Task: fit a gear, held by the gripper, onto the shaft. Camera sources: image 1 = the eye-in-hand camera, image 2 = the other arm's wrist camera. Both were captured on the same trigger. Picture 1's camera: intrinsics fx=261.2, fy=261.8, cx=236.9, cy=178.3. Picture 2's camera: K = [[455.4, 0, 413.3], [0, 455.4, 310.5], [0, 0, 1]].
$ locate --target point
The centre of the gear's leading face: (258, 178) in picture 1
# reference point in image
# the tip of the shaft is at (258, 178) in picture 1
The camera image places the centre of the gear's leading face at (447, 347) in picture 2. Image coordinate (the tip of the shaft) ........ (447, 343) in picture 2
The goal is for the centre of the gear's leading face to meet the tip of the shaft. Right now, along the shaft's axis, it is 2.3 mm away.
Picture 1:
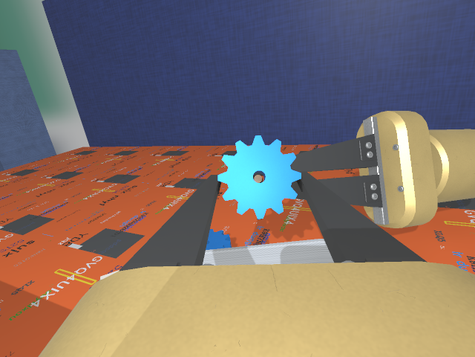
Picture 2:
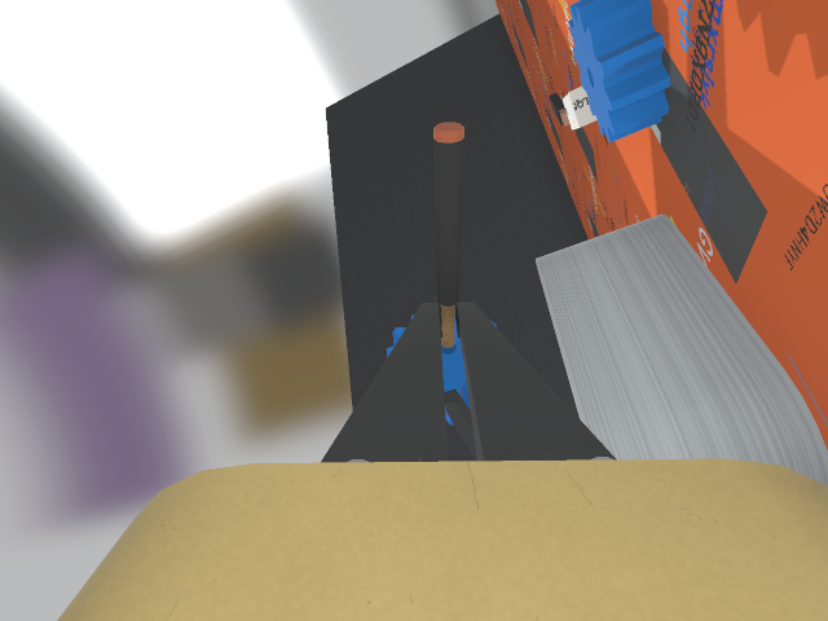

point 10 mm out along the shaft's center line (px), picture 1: (258, 178)
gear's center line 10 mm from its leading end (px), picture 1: (258, 177)
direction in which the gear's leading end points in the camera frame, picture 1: [0.05, 0.05, 1.00]
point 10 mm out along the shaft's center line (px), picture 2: (447, 359)
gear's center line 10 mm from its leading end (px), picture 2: (447, 363)
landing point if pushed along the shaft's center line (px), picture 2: (447, 343)
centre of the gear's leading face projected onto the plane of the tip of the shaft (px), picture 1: (258, 178)
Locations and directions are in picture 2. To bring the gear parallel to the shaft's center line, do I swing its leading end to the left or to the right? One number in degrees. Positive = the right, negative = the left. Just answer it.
0
